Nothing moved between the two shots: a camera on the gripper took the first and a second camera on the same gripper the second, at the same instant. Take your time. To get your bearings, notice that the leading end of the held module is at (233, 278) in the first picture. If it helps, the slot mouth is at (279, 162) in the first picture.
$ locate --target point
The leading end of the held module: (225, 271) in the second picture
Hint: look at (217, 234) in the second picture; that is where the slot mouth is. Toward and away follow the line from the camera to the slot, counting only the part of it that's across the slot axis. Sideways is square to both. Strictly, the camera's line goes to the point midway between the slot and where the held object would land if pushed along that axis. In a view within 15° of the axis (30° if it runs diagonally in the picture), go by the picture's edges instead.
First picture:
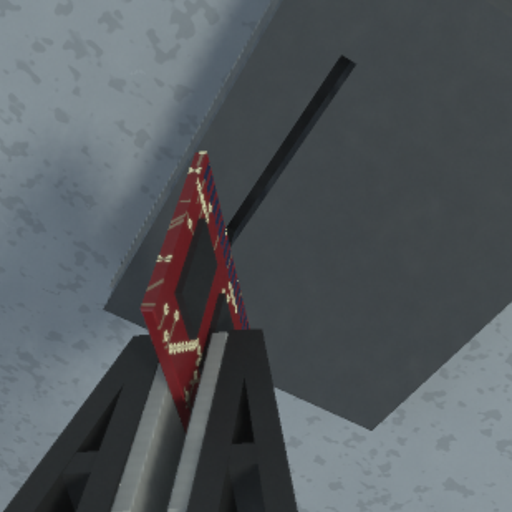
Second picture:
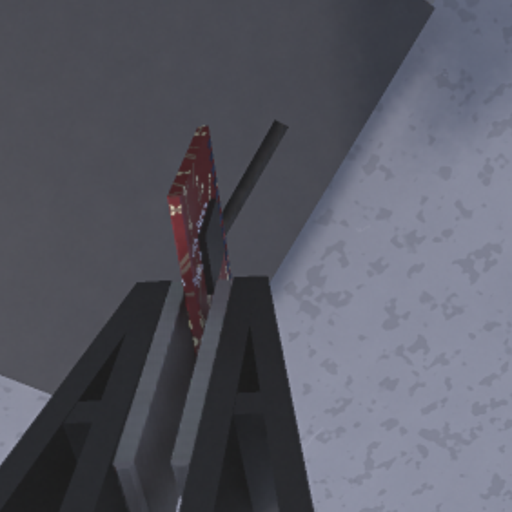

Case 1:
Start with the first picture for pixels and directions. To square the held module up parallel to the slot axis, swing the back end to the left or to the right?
left

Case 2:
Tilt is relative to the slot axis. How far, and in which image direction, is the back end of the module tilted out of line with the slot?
2.8° to the right

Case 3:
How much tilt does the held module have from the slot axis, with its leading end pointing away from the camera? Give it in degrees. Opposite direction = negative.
1.2

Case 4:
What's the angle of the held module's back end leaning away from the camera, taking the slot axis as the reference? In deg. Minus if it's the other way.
-1.2

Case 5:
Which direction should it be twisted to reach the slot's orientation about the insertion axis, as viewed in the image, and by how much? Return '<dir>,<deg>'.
clockwise,35.1

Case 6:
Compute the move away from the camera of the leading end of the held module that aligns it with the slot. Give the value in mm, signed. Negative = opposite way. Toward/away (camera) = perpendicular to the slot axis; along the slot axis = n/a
-4.6

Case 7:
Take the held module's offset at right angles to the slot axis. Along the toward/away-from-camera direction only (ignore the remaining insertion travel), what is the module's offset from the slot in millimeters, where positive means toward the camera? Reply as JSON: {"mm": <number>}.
{"mm": -4.6}
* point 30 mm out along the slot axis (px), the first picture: (241, 279)
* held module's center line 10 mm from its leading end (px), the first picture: (221, 323)
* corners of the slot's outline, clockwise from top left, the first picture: (341, 54), (356, 64), (228, 250), (215, 244)
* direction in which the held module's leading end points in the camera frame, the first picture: [0.03, -0.70, 0.71]
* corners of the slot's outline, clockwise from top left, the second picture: (274, 119), (288, 127), (164, 341), (151, 335)
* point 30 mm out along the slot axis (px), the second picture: (209, 305)
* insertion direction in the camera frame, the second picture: [-0.17, -0.39, 0.91]
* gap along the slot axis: 25.8 mm
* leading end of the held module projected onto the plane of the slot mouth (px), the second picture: (230, 214)
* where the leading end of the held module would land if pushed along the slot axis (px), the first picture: (265, 179)

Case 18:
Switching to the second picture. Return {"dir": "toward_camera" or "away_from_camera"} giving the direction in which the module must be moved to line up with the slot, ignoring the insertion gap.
{"dir": "away_from_camera"}
